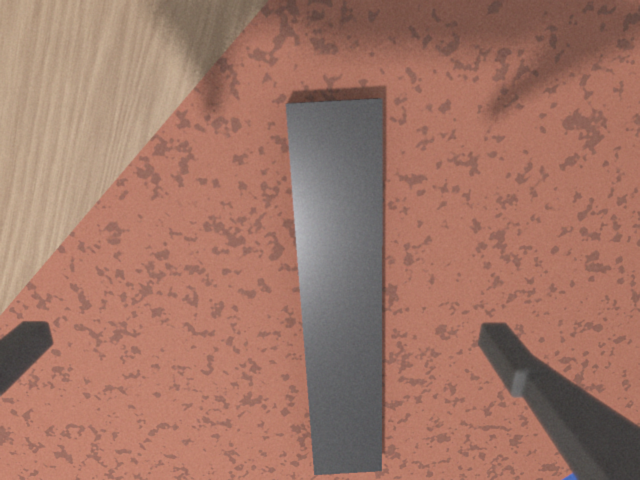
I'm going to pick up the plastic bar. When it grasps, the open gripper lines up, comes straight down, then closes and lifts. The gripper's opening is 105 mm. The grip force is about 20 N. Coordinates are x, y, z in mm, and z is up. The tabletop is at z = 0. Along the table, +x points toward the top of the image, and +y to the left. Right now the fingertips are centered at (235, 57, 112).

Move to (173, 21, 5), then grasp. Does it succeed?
Yes
